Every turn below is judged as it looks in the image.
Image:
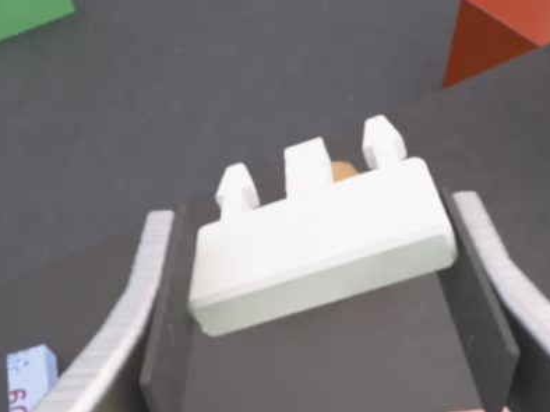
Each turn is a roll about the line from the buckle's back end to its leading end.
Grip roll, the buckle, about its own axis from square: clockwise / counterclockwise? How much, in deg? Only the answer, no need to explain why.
17 deg counterclockwise
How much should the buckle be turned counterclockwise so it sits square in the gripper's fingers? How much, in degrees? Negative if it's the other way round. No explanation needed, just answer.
-17
